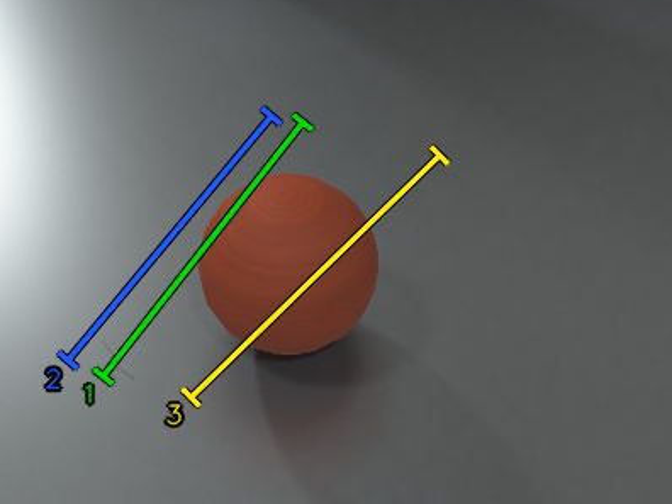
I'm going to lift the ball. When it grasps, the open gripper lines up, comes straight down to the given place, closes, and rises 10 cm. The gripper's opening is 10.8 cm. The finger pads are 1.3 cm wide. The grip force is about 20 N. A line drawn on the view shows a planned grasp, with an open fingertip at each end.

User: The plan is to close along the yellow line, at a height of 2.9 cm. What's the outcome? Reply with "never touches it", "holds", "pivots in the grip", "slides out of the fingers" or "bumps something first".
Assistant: holds
